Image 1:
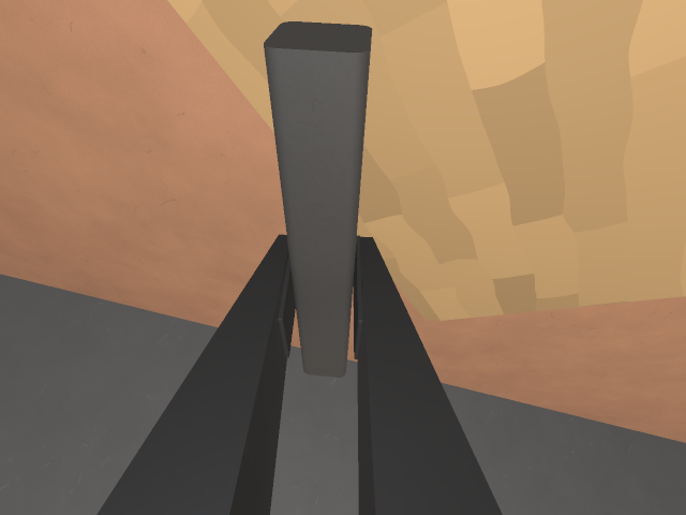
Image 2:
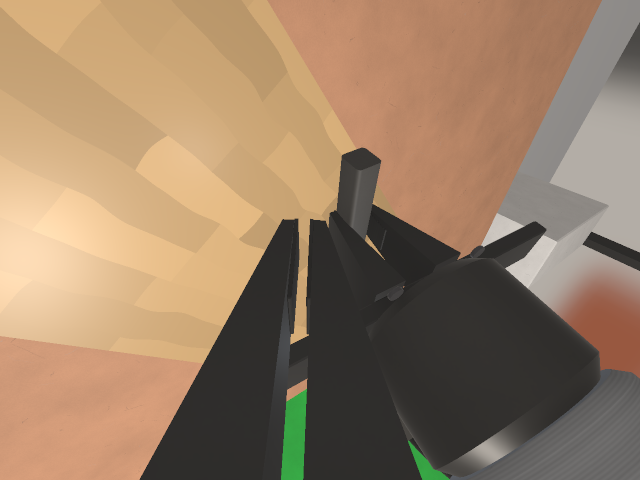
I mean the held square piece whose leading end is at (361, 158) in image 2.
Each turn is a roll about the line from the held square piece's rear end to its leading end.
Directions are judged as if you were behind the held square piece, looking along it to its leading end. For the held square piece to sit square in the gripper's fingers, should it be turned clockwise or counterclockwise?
Counterclockwise
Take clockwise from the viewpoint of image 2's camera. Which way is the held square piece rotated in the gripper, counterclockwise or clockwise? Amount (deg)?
5 degrees counterclockwise
